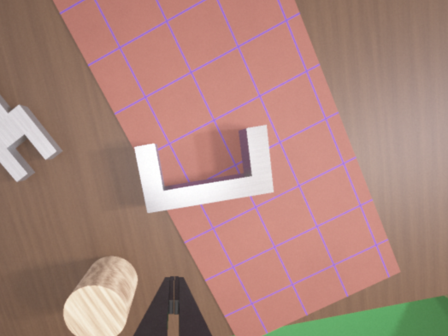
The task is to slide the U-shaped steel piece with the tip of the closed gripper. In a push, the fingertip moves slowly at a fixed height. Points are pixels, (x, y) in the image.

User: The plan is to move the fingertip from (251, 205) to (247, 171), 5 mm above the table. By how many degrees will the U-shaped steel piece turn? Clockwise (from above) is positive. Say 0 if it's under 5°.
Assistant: -17
